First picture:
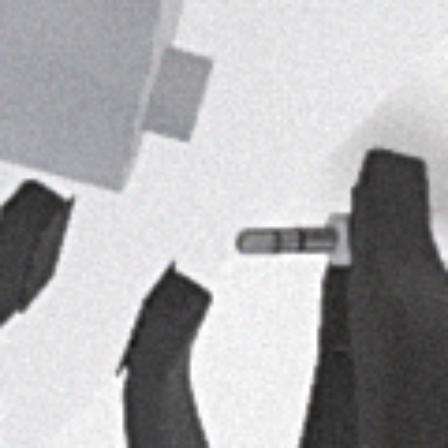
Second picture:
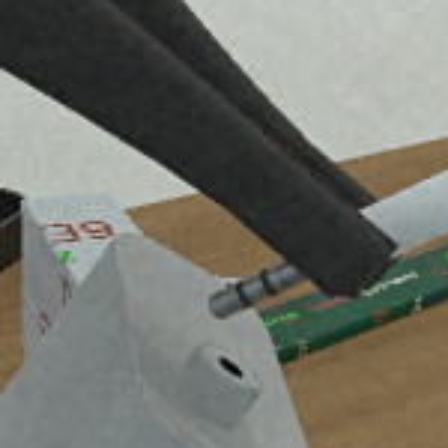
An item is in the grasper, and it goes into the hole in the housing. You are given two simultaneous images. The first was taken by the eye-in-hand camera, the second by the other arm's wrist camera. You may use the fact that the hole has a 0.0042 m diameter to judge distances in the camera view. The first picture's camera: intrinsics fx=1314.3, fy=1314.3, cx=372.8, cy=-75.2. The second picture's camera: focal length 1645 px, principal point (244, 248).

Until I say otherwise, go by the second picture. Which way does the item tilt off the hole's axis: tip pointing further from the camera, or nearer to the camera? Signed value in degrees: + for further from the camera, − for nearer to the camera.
3
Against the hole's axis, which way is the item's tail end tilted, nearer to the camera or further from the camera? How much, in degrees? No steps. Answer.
nearer, 3°
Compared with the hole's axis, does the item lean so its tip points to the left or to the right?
left
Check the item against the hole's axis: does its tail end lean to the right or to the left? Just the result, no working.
right
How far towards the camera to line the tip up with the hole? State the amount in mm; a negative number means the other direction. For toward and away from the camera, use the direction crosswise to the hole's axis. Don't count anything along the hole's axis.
-15.0
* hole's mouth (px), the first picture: (202, 101)
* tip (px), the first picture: (239, 242)
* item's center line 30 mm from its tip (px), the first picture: (436, 234)
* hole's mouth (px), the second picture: (231, 367)
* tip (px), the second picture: (213, 308)
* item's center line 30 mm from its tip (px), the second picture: (428, 210)
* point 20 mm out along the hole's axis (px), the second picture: (317, 253)
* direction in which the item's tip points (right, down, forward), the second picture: [-0.87, 0.40, 0.28]
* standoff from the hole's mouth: 9.7 mm
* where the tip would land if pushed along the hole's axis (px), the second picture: (169, 367)
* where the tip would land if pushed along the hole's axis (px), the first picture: (165, 222)
